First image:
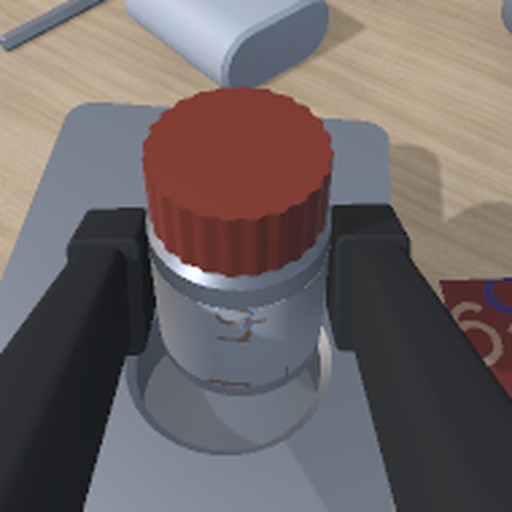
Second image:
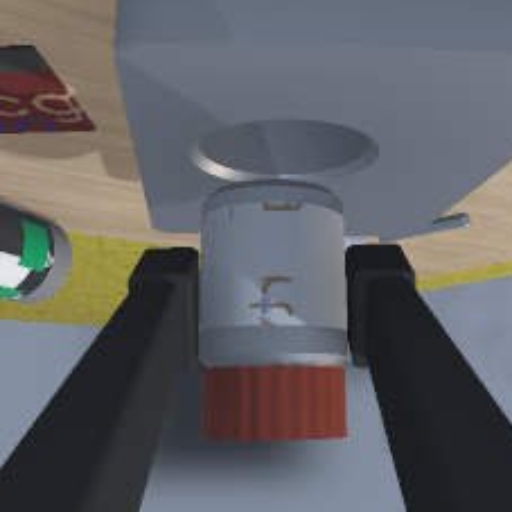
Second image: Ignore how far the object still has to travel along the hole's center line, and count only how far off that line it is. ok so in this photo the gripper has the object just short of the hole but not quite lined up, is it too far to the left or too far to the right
too far to the left
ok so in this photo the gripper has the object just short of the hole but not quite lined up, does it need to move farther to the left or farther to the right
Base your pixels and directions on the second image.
farther to the right
